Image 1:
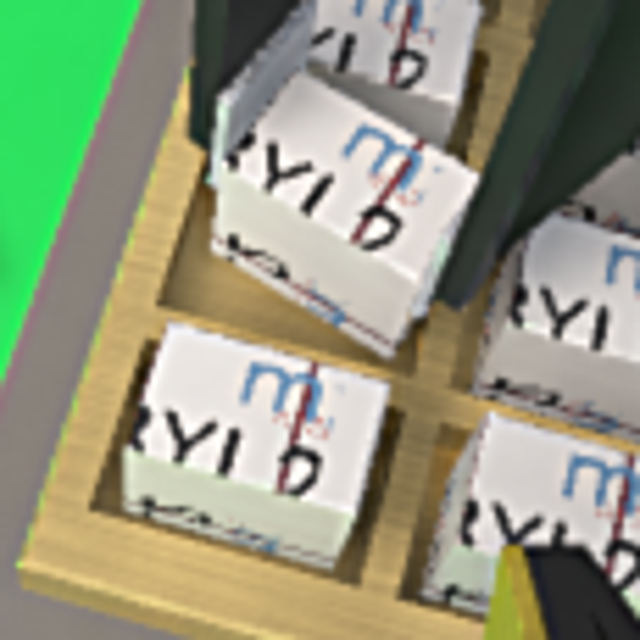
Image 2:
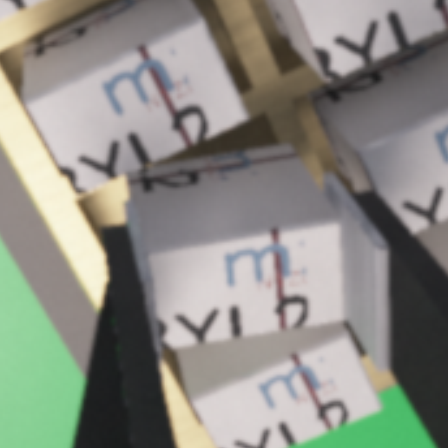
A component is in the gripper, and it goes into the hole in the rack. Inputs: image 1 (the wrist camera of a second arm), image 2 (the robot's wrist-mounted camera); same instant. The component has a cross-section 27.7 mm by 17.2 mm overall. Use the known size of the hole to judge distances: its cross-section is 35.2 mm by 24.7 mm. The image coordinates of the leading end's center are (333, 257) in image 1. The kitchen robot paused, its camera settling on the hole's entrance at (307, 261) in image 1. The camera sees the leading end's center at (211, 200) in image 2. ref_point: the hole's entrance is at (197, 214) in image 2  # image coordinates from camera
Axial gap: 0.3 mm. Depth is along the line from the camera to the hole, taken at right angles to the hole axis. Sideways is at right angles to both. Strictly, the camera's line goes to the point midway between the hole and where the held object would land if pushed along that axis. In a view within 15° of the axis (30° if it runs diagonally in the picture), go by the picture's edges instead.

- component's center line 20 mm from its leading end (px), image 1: (353, 184)
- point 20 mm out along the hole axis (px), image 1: (325, 187)
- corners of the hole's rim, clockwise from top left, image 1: (205, 151), (452, 220), (414, 379), (154, 306)
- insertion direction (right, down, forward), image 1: [0.00, 0.35, 0.94]
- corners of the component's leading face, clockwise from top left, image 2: (127, 171), (285, 145), (291, 228), (139, 253)
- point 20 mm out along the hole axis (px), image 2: (224, 286)
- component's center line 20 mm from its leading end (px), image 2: (241, 271)
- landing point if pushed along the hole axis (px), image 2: (210, 199)
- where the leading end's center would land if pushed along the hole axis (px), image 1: (332, 258)
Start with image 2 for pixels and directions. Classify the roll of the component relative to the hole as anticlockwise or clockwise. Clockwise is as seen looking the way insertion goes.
clockwise
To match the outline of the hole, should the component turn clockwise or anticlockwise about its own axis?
anticlockwise
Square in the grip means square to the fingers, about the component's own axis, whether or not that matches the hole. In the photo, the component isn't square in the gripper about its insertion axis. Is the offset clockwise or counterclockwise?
Counterclockwise
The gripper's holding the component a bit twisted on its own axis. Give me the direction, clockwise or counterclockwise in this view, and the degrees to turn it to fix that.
Clockwise, 2°
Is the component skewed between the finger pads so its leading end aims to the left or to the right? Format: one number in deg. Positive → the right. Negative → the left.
0
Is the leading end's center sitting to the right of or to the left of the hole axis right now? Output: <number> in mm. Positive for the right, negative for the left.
3.0
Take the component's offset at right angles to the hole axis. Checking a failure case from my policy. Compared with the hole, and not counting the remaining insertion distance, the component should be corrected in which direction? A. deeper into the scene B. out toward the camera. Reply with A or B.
A
